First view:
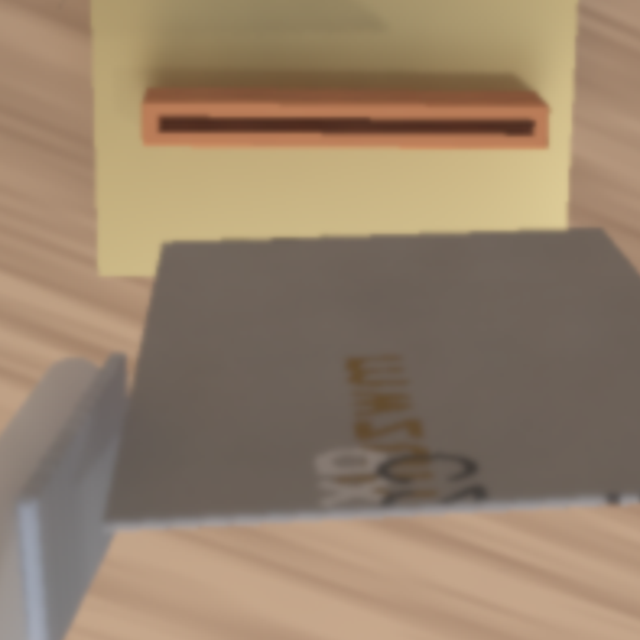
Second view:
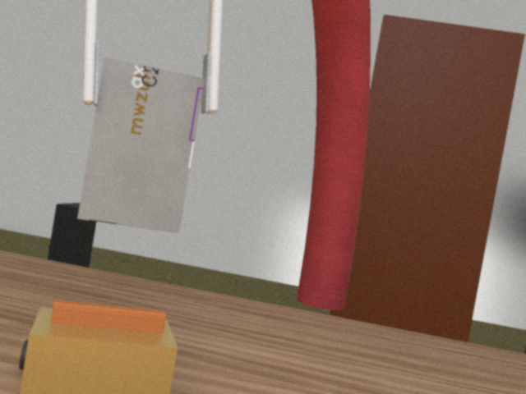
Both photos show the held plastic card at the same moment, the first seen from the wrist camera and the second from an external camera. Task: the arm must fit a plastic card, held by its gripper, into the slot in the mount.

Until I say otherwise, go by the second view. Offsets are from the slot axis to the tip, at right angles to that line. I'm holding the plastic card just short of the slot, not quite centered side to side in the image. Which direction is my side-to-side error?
Rightward.
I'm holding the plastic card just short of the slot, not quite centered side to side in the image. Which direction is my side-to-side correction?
Leftward.
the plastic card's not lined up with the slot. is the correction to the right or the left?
to the left
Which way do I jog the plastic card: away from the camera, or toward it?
away
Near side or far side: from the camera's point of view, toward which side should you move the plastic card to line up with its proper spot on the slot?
Far side
